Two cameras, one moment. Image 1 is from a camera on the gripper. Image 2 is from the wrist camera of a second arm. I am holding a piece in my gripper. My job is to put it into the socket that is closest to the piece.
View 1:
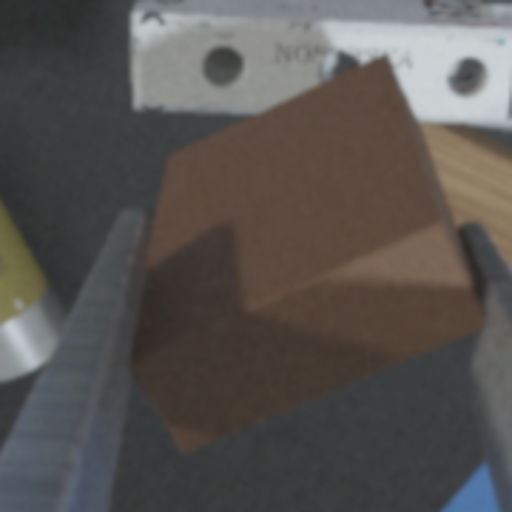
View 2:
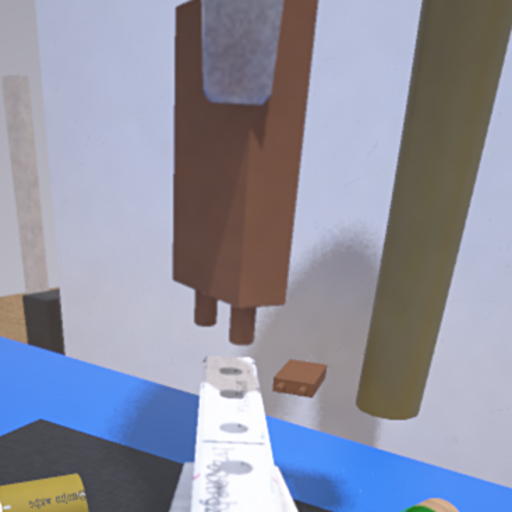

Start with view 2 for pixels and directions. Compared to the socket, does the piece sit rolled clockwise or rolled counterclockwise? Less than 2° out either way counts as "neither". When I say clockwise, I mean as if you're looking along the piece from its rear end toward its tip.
Counterclockwise
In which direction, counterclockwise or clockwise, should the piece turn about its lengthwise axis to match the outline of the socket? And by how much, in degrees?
Clockwise, 29.1°
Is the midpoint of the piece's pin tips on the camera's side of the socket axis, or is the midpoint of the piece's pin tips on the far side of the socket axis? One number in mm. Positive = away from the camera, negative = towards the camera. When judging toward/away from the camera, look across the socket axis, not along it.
-2
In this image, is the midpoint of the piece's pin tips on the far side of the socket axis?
No
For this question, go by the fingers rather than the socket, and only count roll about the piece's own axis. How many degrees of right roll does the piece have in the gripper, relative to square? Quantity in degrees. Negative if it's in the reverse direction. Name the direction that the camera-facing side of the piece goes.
+29.1
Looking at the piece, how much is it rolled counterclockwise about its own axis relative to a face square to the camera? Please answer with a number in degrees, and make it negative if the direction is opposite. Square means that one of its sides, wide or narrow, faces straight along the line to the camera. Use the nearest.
+30.3
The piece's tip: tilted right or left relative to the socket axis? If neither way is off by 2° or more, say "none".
none
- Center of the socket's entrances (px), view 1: [282, 69]
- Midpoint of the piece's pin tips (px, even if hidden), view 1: [293, 117]
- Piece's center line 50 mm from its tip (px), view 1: [300, 244]
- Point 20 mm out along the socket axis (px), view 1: [283, 105]
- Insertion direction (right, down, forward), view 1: [-0.01, -0.45, 0.89]
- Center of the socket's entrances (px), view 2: [231, 382]
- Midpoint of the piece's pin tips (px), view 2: [222, 333]
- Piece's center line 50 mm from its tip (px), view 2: [233, 131]
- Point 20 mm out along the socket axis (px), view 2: [235, 316]
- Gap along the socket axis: 15 mm
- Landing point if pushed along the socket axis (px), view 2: [219, 383]
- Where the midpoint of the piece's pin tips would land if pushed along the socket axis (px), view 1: [291, 89]
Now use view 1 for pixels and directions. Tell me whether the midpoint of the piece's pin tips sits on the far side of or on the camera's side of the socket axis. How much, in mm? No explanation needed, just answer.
Far side, 4 mm
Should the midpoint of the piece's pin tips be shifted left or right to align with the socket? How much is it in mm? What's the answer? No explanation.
Left, 2 mm
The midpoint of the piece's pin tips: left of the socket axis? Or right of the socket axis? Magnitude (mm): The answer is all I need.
Right, 2 mm
